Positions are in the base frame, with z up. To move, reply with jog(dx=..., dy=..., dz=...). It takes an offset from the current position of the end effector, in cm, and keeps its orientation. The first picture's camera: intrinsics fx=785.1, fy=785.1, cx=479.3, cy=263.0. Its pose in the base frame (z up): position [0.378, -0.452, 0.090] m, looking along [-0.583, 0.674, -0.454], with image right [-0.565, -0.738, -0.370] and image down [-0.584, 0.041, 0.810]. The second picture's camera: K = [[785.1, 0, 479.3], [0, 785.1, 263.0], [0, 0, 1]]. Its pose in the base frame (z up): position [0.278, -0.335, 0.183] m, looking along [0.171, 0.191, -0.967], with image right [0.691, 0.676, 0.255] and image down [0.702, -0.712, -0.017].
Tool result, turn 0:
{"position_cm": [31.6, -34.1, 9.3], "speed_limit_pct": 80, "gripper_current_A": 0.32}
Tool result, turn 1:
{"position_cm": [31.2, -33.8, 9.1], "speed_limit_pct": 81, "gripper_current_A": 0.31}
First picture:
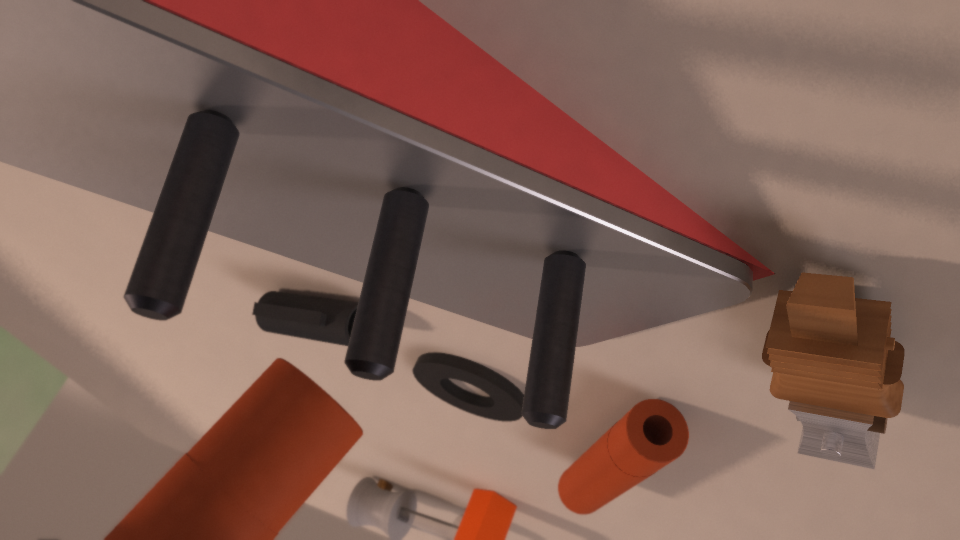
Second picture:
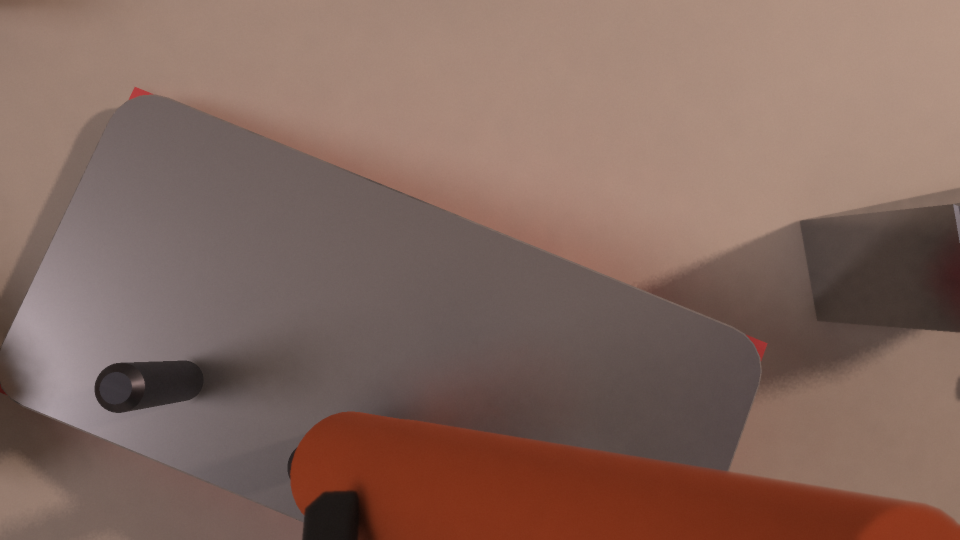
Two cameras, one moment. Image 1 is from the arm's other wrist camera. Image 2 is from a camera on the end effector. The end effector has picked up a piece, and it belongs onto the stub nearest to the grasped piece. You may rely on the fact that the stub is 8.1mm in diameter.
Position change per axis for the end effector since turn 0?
[-0.4, 0.3, -0.2]
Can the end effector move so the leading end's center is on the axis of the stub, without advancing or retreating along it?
jog(dx=-0.4, dy=-0.5, dz=-0.1)
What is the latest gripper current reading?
0.31 A
